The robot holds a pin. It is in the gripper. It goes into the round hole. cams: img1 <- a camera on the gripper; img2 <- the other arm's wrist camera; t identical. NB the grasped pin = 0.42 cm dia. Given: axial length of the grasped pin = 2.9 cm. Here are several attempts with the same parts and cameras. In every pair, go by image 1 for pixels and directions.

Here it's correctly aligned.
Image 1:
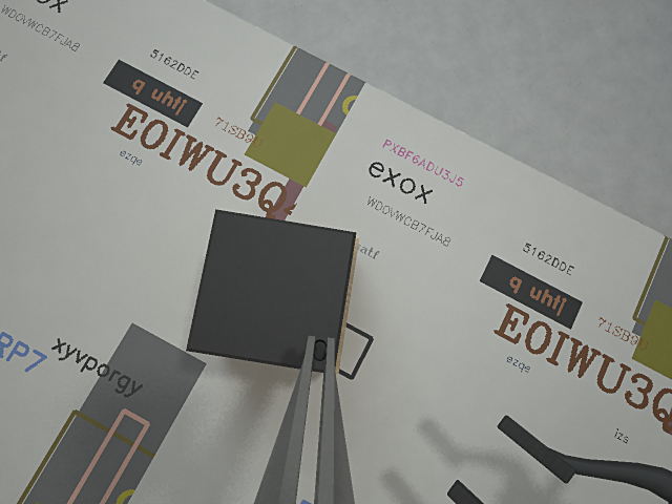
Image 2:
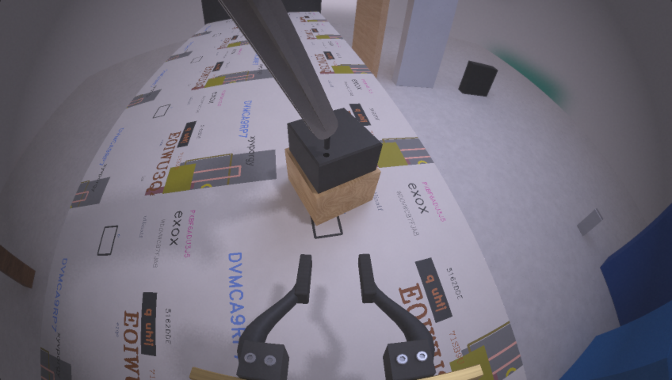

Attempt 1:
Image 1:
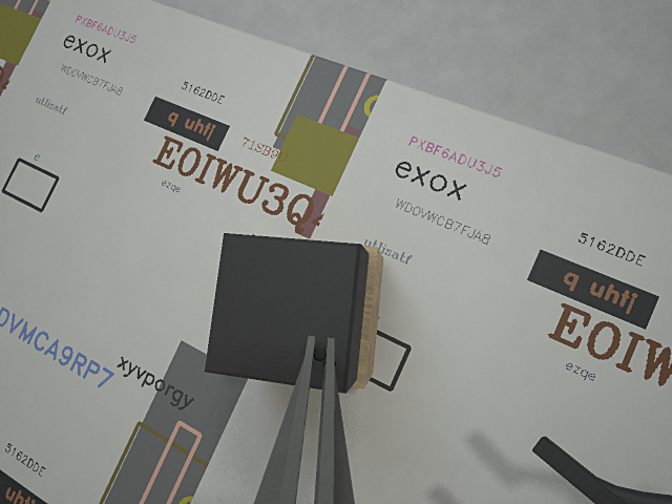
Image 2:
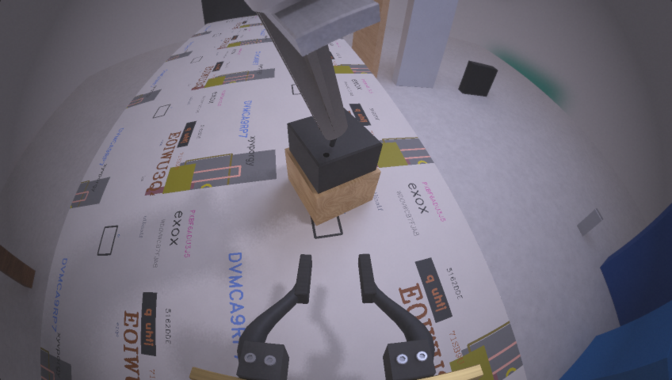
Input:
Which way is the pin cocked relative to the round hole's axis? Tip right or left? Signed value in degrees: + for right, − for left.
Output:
-12.4

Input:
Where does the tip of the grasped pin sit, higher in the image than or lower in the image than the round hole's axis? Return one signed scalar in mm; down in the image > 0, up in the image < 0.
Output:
-6.8

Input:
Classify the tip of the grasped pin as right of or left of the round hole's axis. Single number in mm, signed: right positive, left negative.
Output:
-2.9

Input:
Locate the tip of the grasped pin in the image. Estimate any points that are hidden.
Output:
(320,347)

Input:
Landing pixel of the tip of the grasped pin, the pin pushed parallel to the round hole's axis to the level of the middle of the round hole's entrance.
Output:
(322,346)

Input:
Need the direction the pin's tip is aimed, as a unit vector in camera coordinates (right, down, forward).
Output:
[-0.04, 0.15, 0.99]
